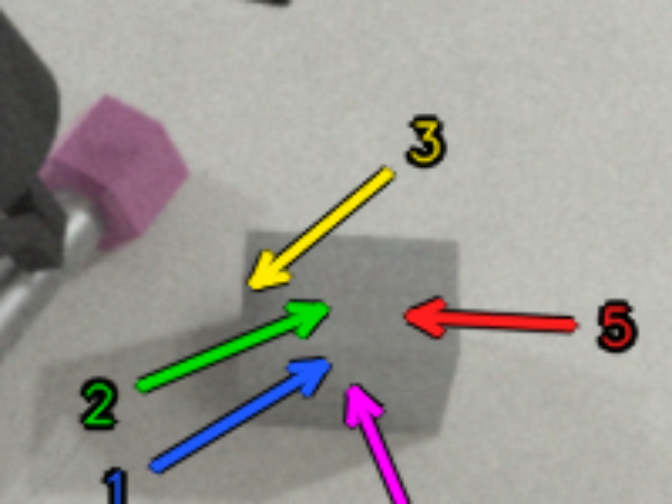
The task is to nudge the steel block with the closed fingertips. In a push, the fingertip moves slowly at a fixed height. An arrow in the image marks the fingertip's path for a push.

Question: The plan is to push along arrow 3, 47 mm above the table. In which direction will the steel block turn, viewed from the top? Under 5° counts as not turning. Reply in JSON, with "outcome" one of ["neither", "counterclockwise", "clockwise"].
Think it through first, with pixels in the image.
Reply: The push goes from [387, 174] to [255, 283].
In the image, it goes mostly left.
The center of mass is at [344, 334]. Projected to the push's height, it's at [348, 306].
The push's line passes above the center of mass.
Pushing left, above the center of mass, turns it counterclockwise.
Answer: {"outcome": "counterclockwise"}
